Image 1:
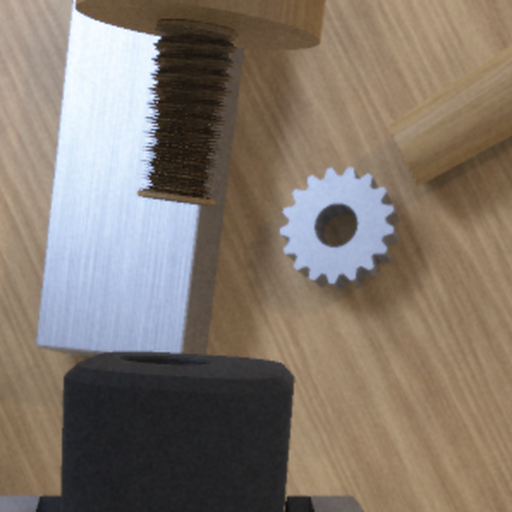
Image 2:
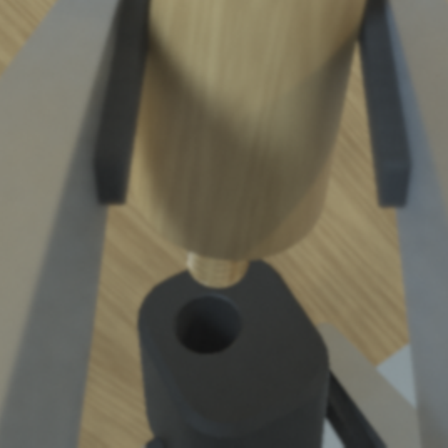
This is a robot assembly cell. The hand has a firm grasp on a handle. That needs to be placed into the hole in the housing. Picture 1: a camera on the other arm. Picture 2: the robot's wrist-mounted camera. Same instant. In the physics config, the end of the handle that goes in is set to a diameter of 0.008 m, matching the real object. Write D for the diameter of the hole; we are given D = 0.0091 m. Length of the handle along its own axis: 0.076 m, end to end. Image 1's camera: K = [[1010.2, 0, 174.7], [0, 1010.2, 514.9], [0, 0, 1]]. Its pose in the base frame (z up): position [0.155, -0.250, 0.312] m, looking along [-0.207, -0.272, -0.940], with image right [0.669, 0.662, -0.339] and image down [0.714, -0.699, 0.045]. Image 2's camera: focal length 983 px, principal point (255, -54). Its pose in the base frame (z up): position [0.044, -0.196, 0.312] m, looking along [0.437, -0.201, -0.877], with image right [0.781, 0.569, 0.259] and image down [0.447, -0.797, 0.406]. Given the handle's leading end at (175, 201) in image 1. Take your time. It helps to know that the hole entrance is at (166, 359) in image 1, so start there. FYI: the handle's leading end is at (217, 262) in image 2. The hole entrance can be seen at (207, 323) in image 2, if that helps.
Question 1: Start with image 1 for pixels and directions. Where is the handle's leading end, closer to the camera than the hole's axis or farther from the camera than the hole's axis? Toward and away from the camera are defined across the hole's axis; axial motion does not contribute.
closer
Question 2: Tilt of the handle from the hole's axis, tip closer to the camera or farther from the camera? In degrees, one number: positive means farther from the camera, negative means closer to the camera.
+4
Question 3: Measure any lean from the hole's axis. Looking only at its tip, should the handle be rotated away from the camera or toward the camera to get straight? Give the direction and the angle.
Toward the camera, 4°
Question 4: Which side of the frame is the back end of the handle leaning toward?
Right
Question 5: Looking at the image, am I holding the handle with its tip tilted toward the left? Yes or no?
Yes
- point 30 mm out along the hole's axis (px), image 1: (181, 45)
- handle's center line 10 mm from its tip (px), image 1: (189, 91)
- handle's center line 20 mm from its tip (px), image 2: (233, 153)
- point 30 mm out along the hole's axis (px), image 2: (203, 171)
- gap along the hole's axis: 15.5 mm
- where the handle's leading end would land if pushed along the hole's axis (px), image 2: (218, 335)
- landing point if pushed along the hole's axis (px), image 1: (168, 362)
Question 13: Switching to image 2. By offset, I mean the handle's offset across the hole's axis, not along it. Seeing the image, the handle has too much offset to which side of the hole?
The right
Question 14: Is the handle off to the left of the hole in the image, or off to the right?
It's off to the right.
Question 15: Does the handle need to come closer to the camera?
No.
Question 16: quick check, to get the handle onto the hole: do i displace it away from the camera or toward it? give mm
away from the camera, 2.0 mm
